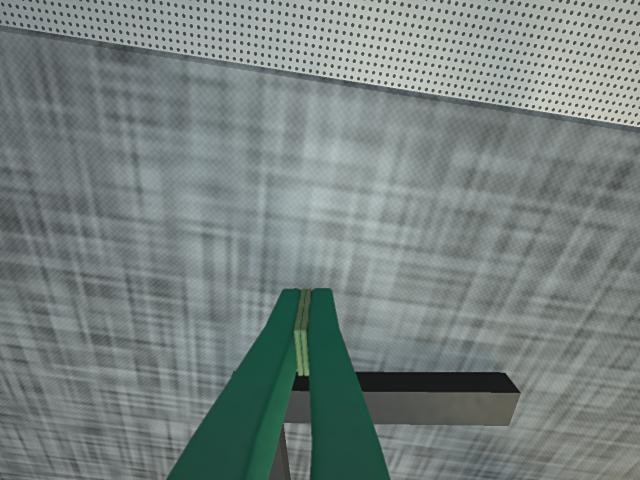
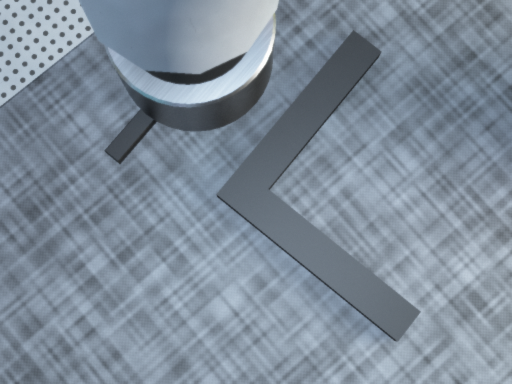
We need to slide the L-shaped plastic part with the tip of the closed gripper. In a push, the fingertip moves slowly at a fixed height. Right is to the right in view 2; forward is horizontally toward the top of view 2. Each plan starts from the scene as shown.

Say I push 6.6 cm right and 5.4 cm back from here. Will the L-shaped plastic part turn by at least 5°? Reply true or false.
false

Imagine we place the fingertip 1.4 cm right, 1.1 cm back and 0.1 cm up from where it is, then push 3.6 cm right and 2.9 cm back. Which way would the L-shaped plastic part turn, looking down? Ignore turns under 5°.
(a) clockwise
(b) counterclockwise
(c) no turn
c

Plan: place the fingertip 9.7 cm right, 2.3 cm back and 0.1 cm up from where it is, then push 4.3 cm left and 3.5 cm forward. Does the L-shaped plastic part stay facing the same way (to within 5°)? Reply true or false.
false

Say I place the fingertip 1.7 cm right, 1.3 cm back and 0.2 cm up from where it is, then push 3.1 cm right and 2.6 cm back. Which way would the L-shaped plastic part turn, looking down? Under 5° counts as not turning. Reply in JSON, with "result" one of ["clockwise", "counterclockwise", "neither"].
{"result": "neither"}

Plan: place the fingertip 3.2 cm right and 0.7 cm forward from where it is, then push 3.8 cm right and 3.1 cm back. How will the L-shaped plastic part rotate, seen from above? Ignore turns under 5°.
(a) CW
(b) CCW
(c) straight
a

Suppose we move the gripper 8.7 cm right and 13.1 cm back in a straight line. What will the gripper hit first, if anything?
The L-shaped plastic part

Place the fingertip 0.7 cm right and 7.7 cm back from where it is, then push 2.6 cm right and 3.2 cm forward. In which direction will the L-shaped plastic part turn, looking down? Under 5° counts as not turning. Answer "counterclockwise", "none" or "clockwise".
clockwise

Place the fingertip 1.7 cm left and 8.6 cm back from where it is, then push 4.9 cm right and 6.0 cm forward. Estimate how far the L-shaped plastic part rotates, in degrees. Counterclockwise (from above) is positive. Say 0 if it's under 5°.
-26

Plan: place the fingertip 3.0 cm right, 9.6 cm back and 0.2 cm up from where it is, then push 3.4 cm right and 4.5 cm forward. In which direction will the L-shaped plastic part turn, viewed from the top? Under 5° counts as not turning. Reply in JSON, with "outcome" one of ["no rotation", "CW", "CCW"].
{"outcome": "no rotation"}

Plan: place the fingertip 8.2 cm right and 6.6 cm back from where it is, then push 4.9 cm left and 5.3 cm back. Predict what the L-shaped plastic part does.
It slides, and turns clockwise by about 20° (seen from above).
